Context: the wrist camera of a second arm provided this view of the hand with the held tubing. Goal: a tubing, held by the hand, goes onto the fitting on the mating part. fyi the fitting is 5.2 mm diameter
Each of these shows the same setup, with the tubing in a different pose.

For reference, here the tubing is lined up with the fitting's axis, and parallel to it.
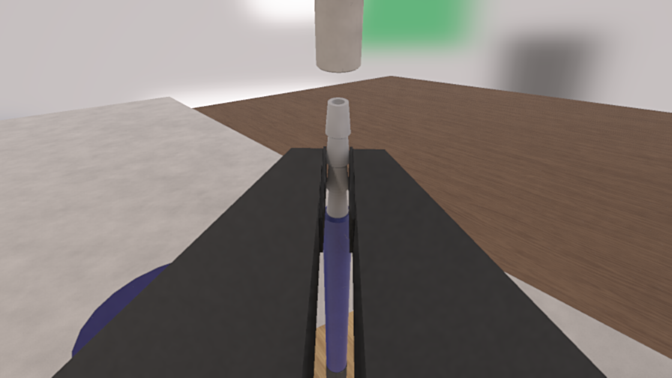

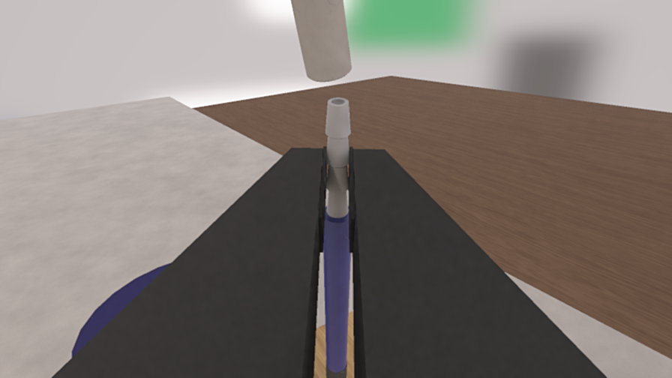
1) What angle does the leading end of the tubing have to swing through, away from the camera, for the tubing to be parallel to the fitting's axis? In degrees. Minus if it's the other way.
-5
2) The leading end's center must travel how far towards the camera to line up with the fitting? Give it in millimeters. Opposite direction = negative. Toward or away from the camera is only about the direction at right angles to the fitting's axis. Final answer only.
-2.2
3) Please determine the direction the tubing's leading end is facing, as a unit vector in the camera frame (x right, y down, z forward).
[0.15, 0.73, 0.67]

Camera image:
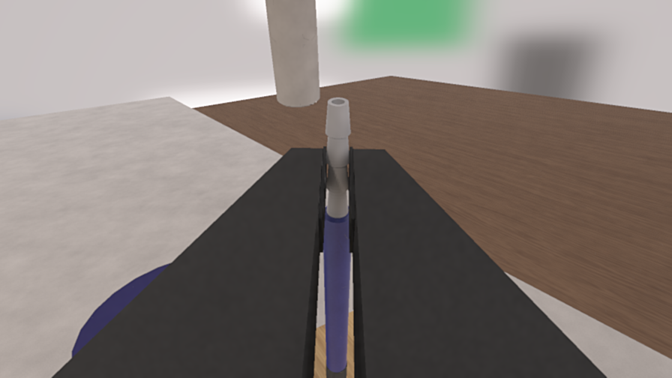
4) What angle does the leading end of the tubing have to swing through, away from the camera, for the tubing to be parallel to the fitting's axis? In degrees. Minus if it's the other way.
-1
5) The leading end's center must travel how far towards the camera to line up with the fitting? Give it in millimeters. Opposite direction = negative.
-0.5
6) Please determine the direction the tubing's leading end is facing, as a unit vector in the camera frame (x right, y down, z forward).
[0.01, 0.78, 0.62]

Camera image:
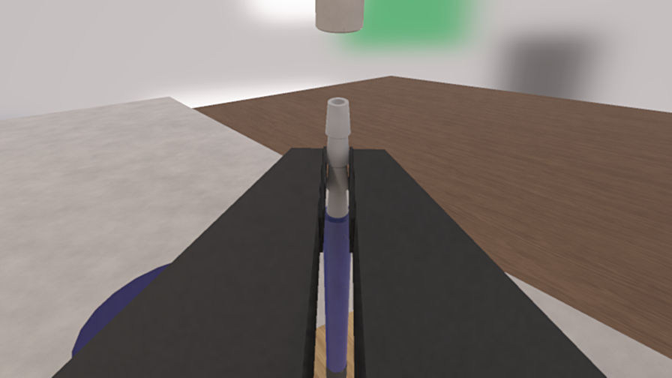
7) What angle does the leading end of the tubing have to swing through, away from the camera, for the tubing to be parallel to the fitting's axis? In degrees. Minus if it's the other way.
0
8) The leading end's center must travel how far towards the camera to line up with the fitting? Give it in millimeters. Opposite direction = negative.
0.1
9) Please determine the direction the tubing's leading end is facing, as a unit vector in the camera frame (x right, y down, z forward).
[-0.01, 0.80, 0.61]

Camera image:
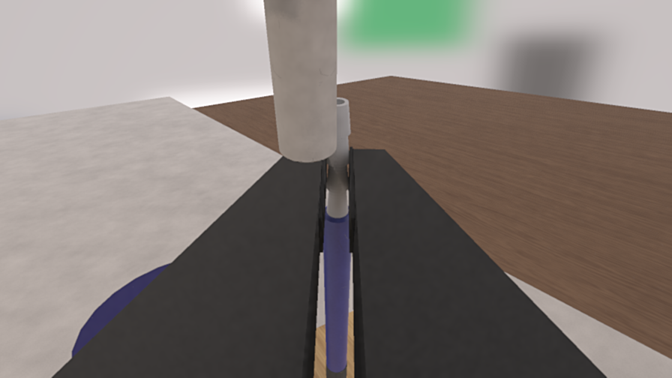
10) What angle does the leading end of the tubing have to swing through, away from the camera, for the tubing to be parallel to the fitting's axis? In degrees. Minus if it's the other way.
0
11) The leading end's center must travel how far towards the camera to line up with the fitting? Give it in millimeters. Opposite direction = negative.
-21.2
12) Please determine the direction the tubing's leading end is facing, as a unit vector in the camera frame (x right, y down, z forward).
[0.00, 0.80, 0.60]

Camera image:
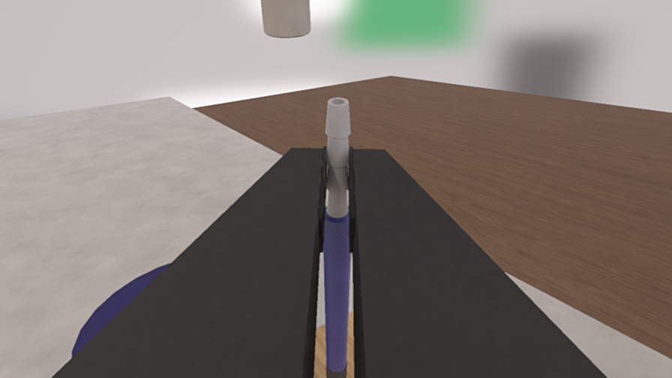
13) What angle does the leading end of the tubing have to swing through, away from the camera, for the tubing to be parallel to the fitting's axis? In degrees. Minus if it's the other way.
0
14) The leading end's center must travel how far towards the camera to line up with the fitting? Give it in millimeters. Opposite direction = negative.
1.2
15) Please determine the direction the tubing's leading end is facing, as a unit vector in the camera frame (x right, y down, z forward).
[0.00, 0.80, 0.60]

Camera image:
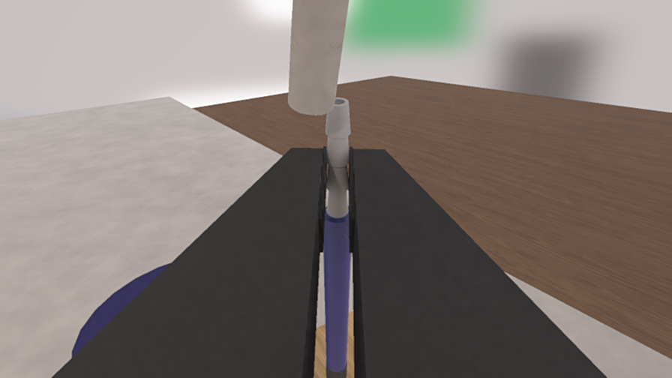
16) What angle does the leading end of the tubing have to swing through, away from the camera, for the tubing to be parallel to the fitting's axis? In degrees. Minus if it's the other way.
-5
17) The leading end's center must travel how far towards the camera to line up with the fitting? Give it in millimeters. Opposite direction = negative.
-6.1
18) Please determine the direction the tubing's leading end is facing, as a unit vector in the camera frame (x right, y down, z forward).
[-0.13, 0.73, 0.67]

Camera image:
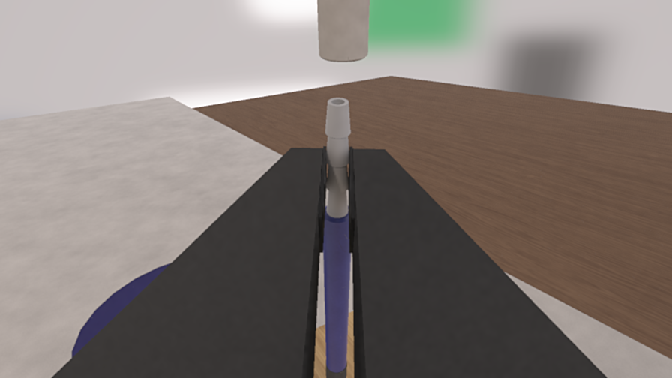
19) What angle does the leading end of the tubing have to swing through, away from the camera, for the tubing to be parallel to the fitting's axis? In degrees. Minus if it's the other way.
3
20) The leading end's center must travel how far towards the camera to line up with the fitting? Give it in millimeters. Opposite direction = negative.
-4.3
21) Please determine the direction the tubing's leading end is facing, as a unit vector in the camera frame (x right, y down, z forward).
[0.02, 0.83, 0.56]
